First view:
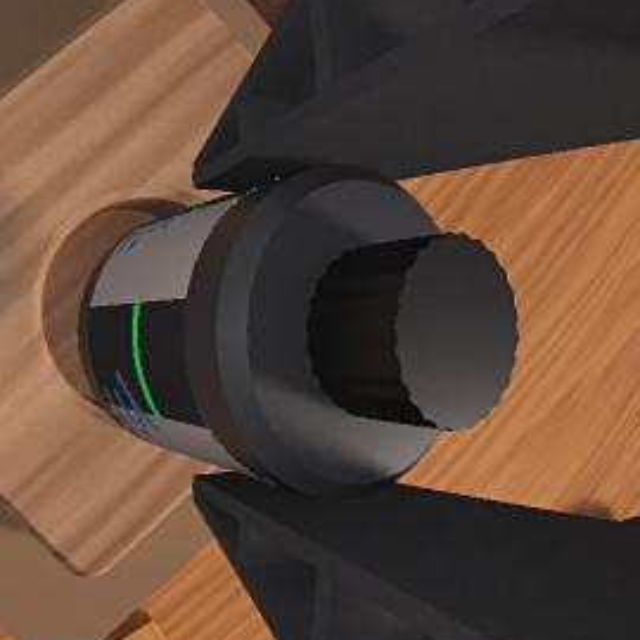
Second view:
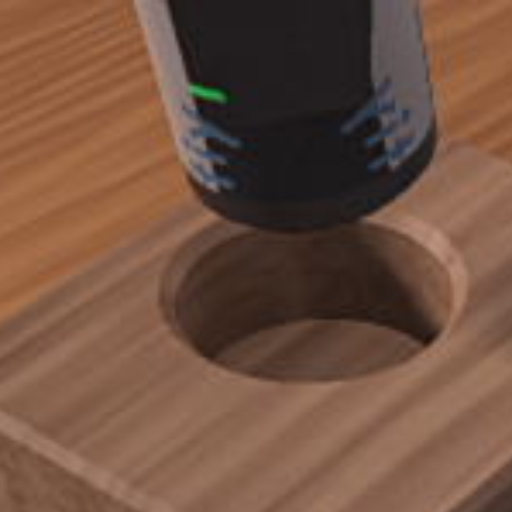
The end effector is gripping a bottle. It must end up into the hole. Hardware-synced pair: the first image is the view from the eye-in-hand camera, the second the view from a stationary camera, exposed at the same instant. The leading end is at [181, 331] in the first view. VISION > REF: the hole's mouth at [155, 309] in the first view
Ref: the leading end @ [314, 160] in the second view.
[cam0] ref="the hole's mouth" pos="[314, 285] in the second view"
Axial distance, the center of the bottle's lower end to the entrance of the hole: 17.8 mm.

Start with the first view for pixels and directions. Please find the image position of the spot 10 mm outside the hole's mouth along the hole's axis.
[174, 310]

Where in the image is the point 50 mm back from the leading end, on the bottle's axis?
[432, 331]

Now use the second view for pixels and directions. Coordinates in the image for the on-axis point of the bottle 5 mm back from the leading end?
[306, 128]

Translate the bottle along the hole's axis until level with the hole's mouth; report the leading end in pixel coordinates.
[323, 271]

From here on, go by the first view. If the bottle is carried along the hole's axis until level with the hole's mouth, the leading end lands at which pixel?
[145, 326]

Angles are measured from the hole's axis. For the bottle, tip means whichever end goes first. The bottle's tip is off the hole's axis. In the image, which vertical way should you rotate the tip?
Up

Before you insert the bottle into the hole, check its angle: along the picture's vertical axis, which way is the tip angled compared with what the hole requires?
Down

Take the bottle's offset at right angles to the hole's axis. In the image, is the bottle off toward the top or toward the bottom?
Bottom

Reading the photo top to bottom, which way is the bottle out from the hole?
Toward the bottom

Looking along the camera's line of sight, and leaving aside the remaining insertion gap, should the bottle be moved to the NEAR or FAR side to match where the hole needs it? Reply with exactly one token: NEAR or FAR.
FAR

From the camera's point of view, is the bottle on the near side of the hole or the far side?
The near side.

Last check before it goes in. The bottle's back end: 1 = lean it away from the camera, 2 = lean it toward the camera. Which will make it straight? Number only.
2

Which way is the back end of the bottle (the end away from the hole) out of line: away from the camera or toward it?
Away from the camera
